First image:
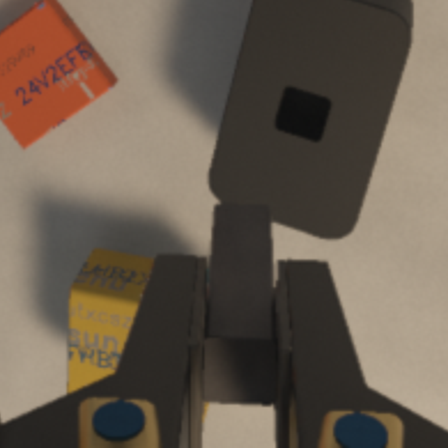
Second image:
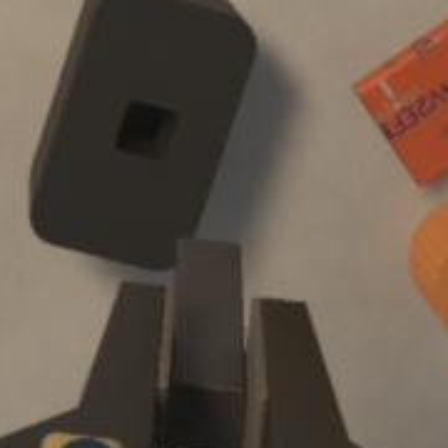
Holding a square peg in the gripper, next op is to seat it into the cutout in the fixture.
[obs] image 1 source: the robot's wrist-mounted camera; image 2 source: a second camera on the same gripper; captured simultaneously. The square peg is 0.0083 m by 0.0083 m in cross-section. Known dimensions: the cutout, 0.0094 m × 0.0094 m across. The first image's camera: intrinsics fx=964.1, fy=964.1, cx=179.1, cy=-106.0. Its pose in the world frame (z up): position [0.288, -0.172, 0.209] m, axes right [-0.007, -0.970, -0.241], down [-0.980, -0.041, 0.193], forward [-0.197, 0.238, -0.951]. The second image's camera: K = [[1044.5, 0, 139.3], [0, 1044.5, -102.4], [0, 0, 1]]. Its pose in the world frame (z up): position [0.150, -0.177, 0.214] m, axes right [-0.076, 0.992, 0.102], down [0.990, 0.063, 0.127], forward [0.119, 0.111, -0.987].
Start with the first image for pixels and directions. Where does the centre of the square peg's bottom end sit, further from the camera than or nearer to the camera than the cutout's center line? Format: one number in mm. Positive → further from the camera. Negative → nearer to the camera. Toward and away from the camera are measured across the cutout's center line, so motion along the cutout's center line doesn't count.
-1.2

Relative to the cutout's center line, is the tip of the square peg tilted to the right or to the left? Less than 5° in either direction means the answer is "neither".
left

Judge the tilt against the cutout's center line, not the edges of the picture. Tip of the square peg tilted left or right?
Left

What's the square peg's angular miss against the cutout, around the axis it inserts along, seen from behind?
13 degrees counterclockwise

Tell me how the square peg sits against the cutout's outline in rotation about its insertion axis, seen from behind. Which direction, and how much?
Counterclockwise, 13 degrees

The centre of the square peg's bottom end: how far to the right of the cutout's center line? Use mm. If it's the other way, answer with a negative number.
-3.6

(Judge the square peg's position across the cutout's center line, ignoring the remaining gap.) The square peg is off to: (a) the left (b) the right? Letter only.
a

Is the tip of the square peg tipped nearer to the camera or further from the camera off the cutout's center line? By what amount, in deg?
further, 5°
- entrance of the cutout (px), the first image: [302, 114]
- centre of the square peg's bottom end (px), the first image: [242, 230]
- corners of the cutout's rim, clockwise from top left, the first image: [284, 84], [333, 99], [320, 144], [272, 128]
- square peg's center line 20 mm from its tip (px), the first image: [240, 312]
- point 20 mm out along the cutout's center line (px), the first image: [288, 162]
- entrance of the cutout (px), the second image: [146, 130]
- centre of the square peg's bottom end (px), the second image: [207, 268]
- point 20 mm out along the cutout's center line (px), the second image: [160, 175]
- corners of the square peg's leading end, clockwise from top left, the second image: [178, 235], [241, 242], [235, 300], [173, 293]
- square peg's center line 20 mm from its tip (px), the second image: [205, 357]
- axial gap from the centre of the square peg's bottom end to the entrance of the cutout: 46.1 mm
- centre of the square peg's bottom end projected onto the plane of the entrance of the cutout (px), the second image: [163, 143]
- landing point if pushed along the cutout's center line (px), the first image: [286, 102]
